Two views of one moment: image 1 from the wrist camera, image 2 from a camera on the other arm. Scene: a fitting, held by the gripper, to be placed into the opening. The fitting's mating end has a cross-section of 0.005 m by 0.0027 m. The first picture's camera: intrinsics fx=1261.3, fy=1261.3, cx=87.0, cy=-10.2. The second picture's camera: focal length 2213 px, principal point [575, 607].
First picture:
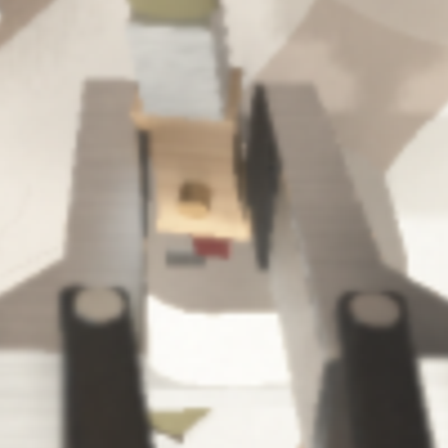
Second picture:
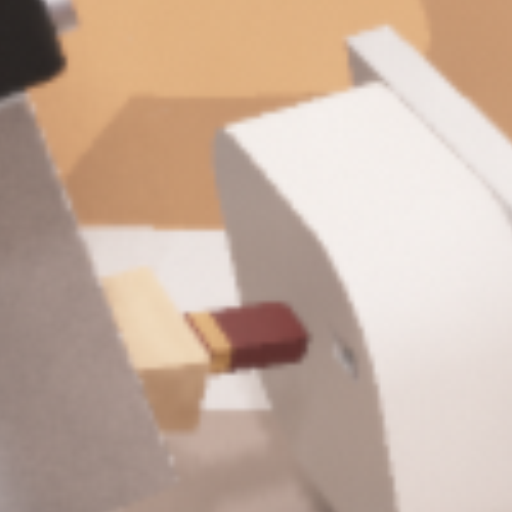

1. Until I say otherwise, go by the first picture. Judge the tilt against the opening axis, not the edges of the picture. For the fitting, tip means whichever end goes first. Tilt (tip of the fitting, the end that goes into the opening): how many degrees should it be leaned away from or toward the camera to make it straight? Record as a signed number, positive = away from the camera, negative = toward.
-16°
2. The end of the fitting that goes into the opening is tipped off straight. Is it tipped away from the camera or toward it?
away
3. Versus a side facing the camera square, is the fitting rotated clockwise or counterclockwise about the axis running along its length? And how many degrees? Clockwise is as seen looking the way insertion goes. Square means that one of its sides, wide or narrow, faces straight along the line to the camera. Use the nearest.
Unclear from this view: somewhere between 30° clockwise and 11° counterclockwise. I'd look again from closer, or from another side.
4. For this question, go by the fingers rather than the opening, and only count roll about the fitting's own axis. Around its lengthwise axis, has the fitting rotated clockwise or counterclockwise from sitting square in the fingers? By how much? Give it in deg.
Can't tell exactly from this view: probably between 26° clockwise and 5° counterclockwise. I'd look again from closer, or from another side.
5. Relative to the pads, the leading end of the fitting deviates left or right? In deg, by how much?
right, 10°
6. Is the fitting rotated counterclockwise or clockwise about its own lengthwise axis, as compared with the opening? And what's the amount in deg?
Unclear from this view: somewhere between 28° clockwise and 3° counterclockwise. I'd look again from closer, or from another side.
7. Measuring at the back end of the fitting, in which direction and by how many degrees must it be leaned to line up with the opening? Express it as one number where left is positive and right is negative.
-6°
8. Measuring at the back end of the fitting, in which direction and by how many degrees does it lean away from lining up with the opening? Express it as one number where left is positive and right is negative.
+6°
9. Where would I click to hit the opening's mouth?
[185, 257]
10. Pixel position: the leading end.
[213, 250]
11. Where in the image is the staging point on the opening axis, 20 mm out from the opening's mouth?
[187, 154]
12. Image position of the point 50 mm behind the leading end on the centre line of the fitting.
[178, 37]
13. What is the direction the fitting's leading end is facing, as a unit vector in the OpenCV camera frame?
[0.15, 0.64, 0.76]
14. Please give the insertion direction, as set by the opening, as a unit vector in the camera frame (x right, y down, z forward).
[0.03, 0.82, 0.57]
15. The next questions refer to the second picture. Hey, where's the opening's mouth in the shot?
[344, 354]
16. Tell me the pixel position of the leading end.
[296, 330]
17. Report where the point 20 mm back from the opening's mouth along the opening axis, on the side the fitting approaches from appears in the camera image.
[117, 429]
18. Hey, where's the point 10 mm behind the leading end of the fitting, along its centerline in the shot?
[188, 346]
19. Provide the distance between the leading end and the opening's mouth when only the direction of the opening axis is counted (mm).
3 mm
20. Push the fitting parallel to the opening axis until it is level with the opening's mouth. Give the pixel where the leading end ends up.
[324, 321]
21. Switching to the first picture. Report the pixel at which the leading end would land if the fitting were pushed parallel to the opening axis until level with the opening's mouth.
[213, 263]
